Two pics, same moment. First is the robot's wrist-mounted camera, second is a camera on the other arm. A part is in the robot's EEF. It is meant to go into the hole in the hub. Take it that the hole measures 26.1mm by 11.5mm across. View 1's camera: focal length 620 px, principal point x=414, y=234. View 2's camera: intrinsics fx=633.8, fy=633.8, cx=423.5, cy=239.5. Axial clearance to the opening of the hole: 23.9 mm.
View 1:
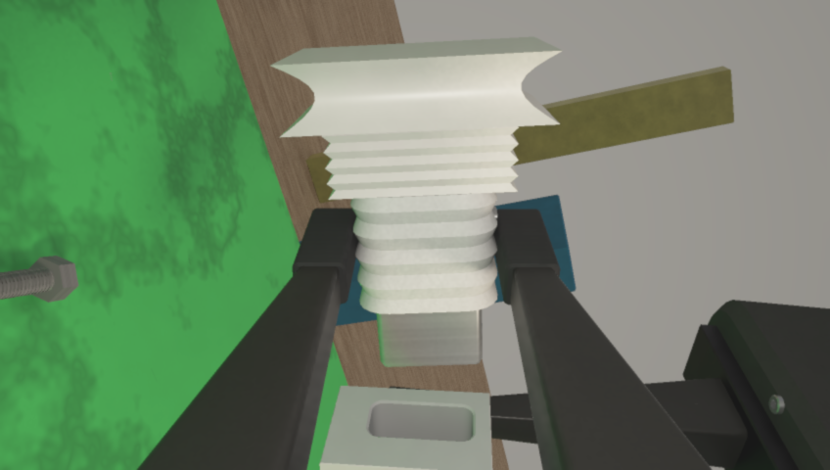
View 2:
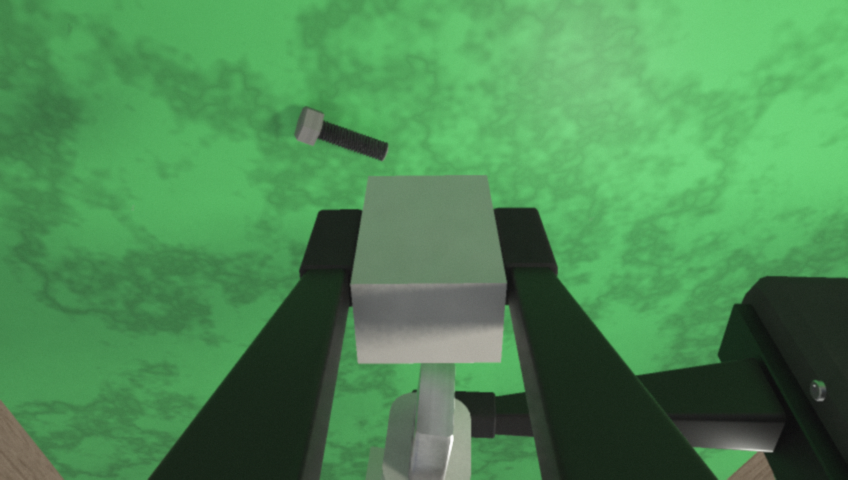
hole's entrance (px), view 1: x=421, y=420
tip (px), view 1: x=431, y=355
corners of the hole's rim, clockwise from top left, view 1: x=373, y=400, x=473, y=406, x=473, y=440, x=366, y=434
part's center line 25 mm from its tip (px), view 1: x=426, y=255
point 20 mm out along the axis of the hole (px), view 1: x=421, y=357
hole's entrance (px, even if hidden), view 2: x=418, y=304
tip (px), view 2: x=436, y=395
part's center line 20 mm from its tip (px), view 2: x=427, y=449
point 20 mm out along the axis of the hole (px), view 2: x=420, y=374
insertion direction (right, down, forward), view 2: [-0.01, -0.84, -0.54]
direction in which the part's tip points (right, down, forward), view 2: [0.10, -0.80, -0.58]
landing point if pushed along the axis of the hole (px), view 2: x=436, y=312
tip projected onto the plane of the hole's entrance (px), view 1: x=430, y=431

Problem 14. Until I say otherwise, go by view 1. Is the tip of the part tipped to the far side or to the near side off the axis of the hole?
near side

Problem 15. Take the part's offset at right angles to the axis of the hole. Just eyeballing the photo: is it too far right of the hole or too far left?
It's too far right.

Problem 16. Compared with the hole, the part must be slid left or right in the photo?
Left

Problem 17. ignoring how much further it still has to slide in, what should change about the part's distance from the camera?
make it farther

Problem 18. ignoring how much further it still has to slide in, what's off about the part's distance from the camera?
it's too close

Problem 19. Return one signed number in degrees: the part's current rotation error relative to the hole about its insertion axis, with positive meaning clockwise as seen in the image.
-3.5

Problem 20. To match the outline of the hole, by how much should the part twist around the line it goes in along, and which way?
Clockwise, 3.5°.

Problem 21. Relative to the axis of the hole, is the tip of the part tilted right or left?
right

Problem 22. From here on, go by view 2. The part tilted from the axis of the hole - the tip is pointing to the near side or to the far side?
near side

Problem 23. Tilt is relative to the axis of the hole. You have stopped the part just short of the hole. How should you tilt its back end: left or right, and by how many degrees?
Right, 6.7°

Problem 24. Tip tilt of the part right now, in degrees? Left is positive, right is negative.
-6.7°

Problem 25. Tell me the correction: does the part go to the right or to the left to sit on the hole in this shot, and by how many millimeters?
To the left, 4 millimeters

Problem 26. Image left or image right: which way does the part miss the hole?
Image right
